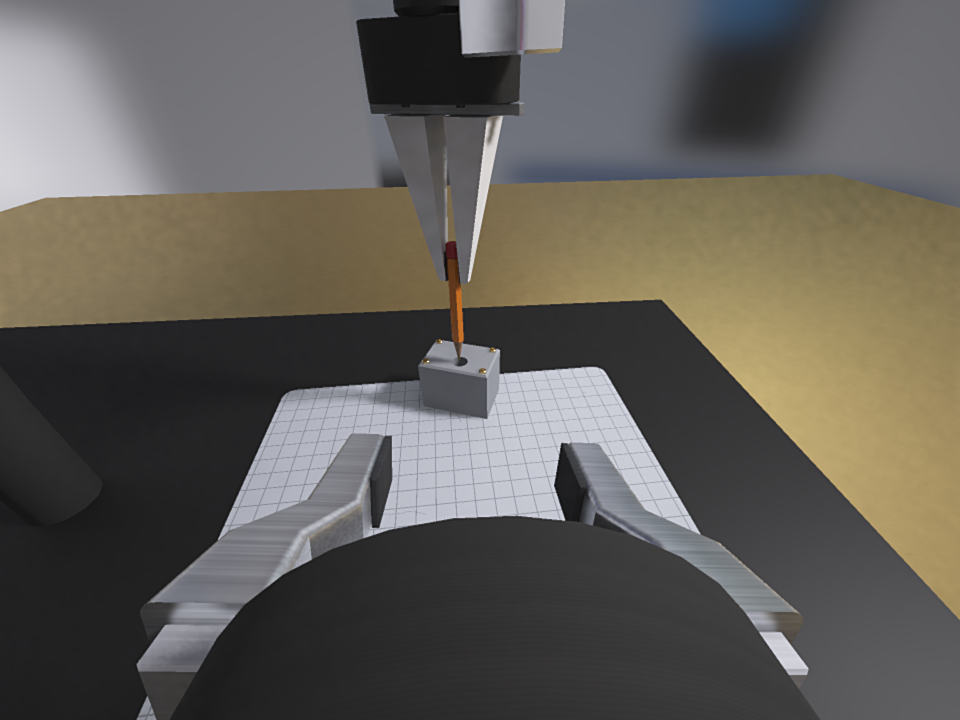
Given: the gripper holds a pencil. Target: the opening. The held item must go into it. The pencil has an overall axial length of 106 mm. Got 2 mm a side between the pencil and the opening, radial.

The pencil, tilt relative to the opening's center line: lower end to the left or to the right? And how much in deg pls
0°
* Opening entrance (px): (459, 361)
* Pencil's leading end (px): (459, 360)
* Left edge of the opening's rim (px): (451, 362)
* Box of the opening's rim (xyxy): [451, 356, 467, 366]
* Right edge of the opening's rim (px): (467, 361)
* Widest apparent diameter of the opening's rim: 16 px
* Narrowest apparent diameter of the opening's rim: 10 px
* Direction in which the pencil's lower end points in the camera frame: [0.02, 0.80, 0.60]
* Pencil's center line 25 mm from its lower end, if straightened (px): (457, 336)
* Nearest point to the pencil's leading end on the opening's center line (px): (459, 359)
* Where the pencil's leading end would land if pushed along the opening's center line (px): (459, 361)
